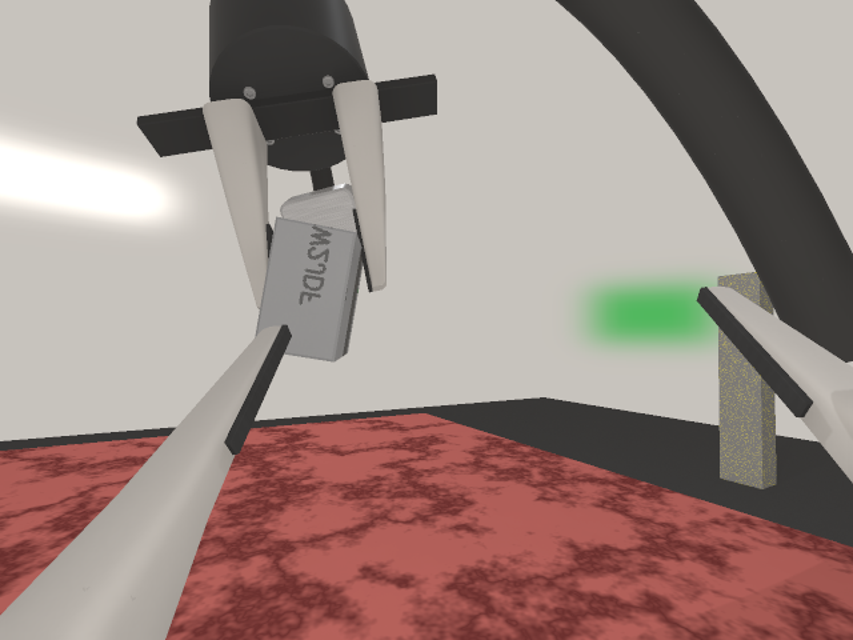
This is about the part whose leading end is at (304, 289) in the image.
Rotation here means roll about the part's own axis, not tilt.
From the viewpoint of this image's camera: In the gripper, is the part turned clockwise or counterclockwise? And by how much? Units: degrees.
Clockwise, 22 degrees
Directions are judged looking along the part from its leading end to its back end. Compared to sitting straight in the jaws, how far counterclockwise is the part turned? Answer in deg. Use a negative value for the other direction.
-22
